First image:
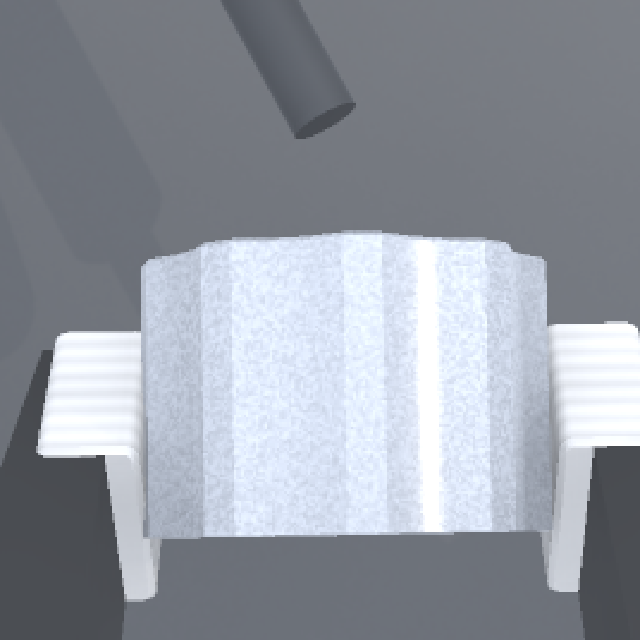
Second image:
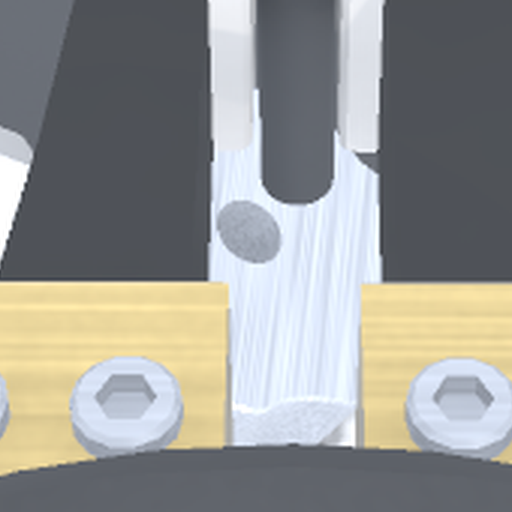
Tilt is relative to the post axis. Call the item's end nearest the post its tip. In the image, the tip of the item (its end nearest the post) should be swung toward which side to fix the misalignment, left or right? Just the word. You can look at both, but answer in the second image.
left

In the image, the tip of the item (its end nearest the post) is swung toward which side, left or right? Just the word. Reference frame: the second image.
right

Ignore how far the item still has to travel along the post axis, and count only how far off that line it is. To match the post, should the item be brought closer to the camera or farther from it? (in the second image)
Closer

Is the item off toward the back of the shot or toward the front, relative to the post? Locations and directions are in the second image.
Toward the back

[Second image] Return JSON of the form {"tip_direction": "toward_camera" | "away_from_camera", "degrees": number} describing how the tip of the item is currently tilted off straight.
{"tip_direction": "toward_camera", "degrees": 4.0}

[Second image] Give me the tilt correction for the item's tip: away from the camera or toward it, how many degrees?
Away from the camera, 4.0°

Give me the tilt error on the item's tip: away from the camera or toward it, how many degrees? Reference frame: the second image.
Toward the camera, 4.0°

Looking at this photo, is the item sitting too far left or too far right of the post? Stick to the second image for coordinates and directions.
It's sitting too far left.

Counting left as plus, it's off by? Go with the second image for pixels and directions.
3.8 mm
